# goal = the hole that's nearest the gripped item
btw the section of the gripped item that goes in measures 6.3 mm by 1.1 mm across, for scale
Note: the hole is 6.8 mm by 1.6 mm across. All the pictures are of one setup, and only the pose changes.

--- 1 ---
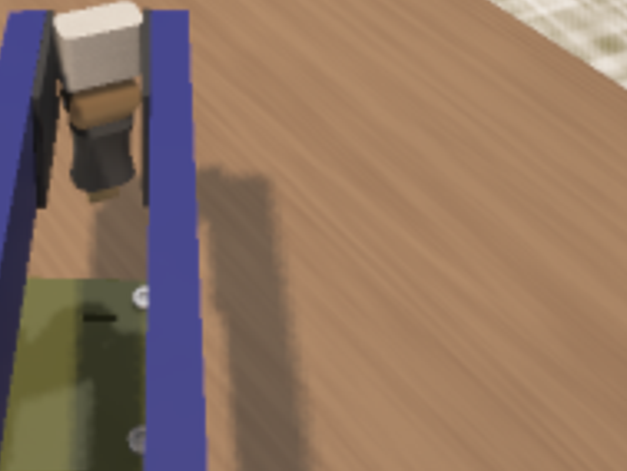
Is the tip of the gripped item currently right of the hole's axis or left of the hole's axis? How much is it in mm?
0 mm
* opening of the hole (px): [100, 317]

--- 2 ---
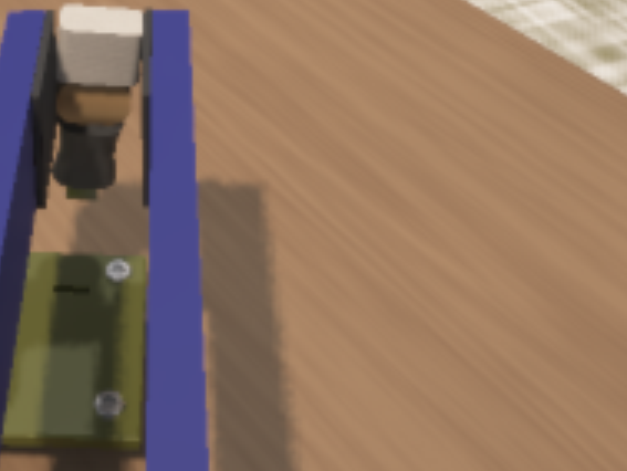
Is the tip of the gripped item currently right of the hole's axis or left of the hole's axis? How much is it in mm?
1 mm right
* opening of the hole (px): [71, 288]

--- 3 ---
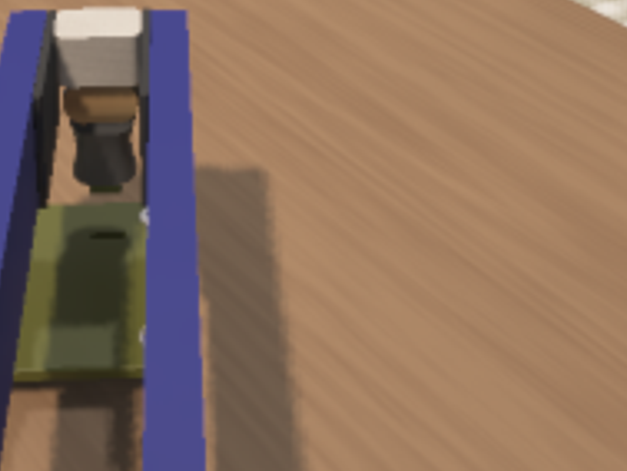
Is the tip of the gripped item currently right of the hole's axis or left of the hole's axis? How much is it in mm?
0 mm
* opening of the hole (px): [108, 235]

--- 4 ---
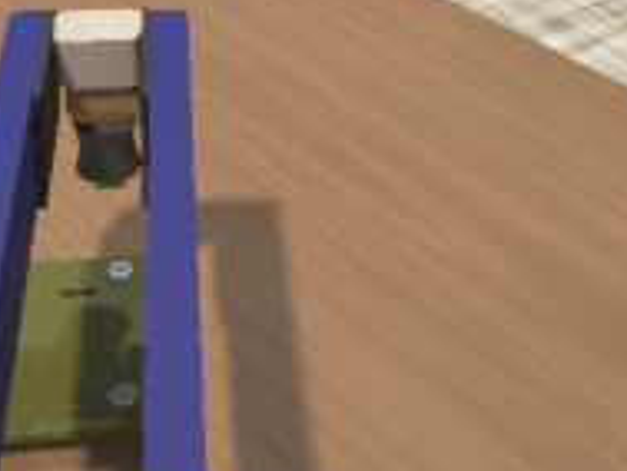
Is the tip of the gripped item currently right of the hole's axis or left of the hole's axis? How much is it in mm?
7 mm right
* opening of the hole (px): [77, 292]

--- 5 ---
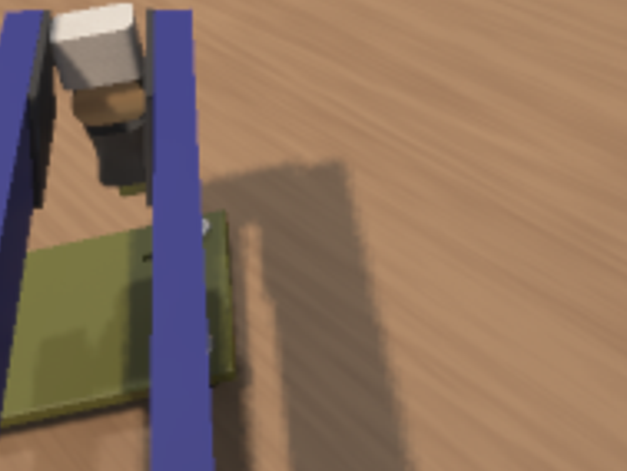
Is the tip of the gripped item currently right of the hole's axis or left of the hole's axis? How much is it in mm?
0 mm
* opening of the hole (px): [158, 254]

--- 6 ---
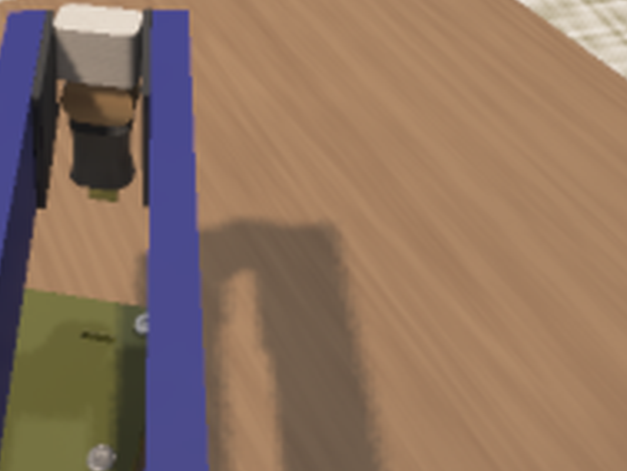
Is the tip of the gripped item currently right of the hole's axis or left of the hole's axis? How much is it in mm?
3 mm right
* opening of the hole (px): [98, 336]

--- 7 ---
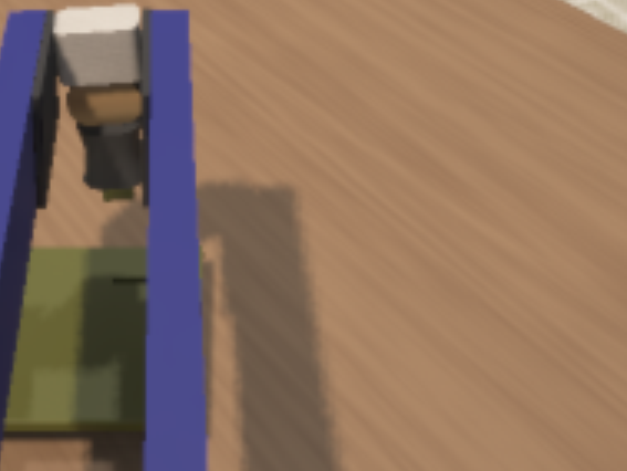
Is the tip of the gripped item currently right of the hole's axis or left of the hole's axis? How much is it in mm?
1 mm left
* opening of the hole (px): [129, 280]
